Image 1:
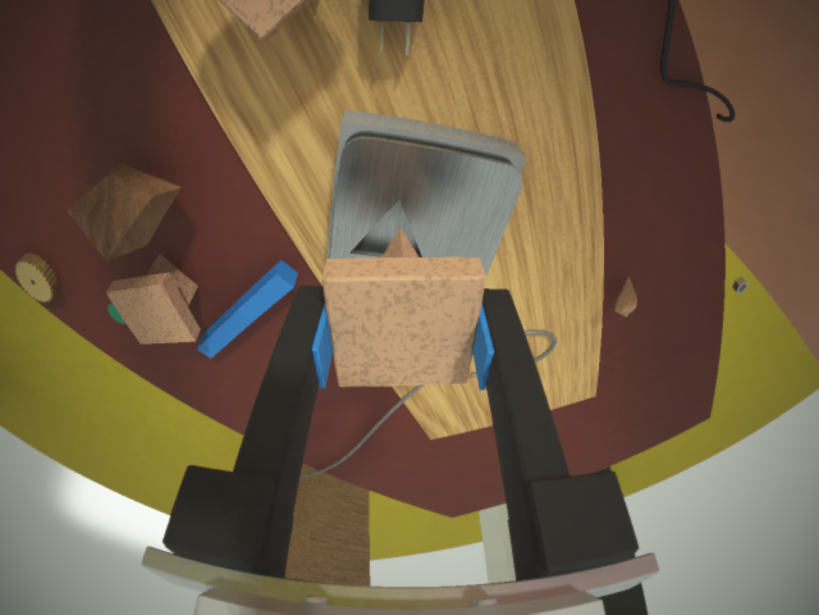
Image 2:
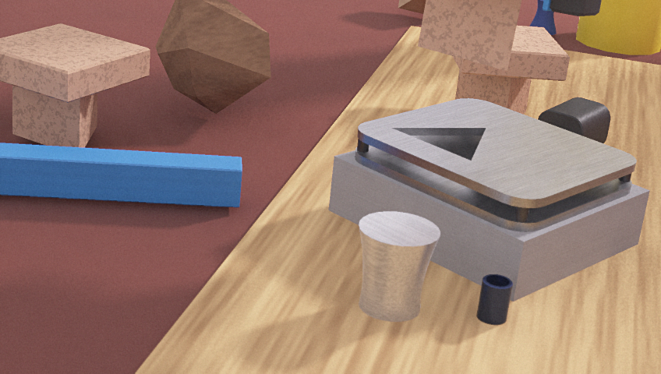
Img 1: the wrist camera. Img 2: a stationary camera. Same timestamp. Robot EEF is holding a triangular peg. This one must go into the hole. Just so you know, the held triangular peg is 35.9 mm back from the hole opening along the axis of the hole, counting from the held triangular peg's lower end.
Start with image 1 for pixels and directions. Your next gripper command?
Swing the triangular peg's back end 5.8° away from the viewer, pivoting on its leading end. Roll it 9.8° clockwise, as seen from its back end. Move the triangular peg 4.0 mm to the left and 4.8 mm away from the viewer. Then slide it straight in.
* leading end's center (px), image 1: (400,273)
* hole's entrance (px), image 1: (390,239)
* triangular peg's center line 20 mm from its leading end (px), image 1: (401,298)
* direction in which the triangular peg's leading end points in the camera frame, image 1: [-0.05, -0.62, 0.78]
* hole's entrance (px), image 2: (449,138)
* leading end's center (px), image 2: (475,56)
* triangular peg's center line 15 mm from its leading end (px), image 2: (482,20)
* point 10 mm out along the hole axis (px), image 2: (452,115)
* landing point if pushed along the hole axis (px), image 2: (462,138)
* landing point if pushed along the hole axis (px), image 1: (397,232)
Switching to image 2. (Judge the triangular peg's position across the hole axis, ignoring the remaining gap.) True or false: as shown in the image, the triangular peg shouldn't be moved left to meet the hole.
False
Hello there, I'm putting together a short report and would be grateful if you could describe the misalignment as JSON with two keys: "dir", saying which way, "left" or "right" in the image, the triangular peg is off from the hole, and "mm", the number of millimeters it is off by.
{"dir": "right", "mm": 5.6}
